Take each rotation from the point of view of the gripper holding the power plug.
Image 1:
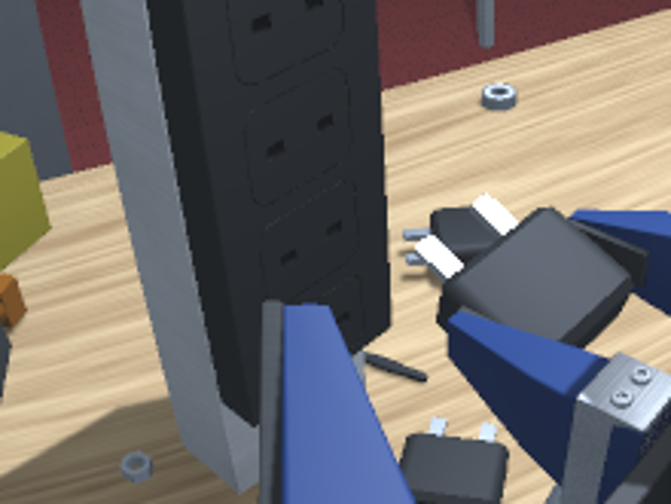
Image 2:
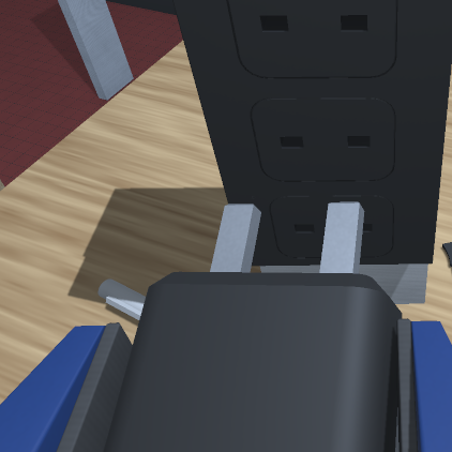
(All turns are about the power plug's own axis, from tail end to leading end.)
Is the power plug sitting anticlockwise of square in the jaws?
Yes
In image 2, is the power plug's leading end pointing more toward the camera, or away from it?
Away
